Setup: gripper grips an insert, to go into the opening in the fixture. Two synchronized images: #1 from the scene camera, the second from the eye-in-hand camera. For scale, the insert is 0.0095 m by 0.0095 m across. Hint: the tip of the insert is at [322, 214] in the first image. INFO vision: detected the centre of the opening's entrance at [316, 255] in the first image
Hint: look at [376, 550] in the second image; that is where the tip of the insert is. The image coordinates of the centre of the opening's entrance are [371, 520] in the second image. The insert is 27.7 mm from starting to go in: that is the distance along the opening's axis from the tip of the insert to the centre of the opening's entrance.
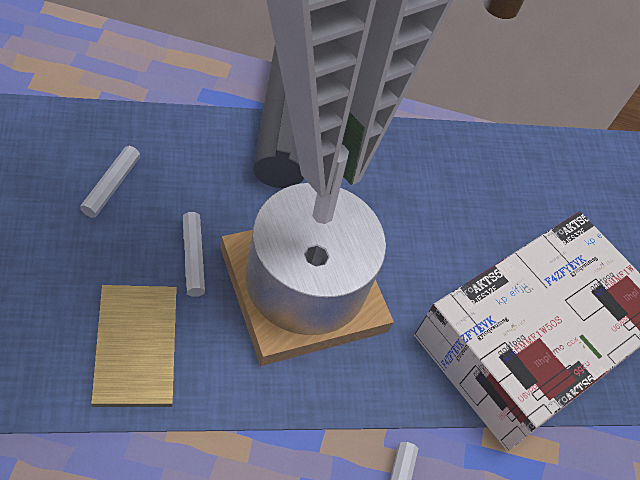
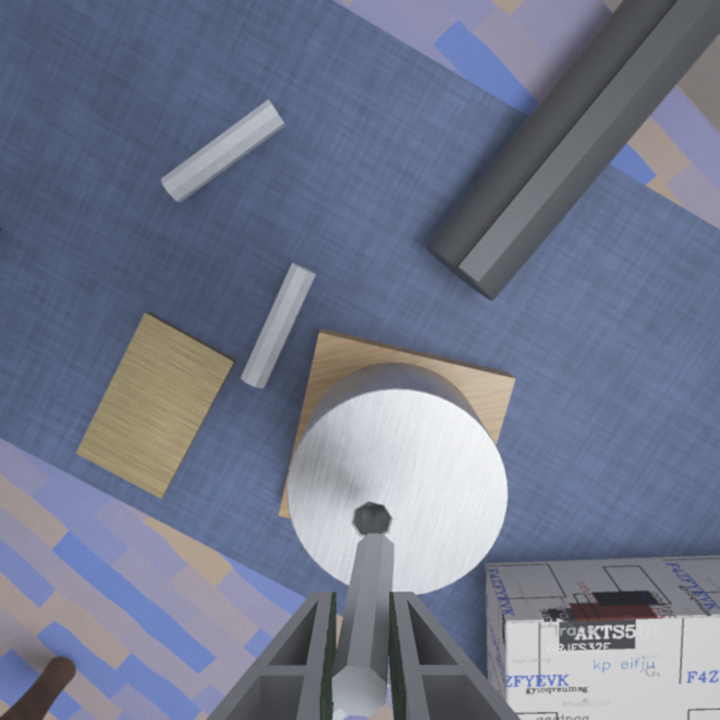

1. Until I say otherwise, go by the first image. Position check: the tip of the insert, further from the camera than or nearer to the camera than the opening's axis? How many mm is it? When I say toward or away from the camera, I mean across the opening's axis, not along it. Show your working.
The first image: leading end at [322, 214], opening at [316, 255]
The second image: leading end at [376, 550], opening at [371, 520]
Let g be the gap along the axis, d the offset away from the first image's camera, and s the offset to the right in the first image
s ≈ -3.1 mm
In the first image it looks 18.8 mm out along the axis: 0.54 g + 0.84 d + 0.01 s = 18.8
In the second image it looks 7.4 mm out along the axis: 0.44 g - 0.61 d + 0.65 s = 7.4
Solving: g = 27.7 mm, d = 4.6 mm
So: further, 4.6 mm
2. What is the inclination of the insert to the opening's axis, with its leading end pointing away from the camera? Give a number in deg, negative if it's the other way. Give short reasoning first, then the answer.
Leading end at [322, 214]
10 mm back along its center line: [325, 203]
If it were straight, that would be at [326, 202]
The difference has a component of 0.6 px nearer to the camera
At about 1.77 px/mm, that's 0.6 / 1.77 = 0.3 mm
Its tail end leans asin(0.3 / 10) = 2° that way, so its leading end points further from the camera
So: +2
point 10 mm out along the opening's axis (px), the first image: [320, 244]
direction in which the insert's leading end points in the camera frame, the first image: [-0.12, 0.51, 0.85]
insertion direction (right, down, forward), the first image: [-0.17, 0.52, 0.83]
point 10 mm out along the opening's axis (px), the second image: [371, 536]
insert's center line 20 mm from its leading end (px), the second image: [370, 596]
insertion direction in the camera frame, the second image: [0.04, -0.18, 0.98]
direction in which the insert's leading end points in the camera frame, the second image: [0.09, -0.17, 0.98]
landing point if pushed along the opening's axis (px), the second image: [376, 504]
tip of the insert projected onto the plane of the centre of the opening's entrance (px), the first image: [313, 245]
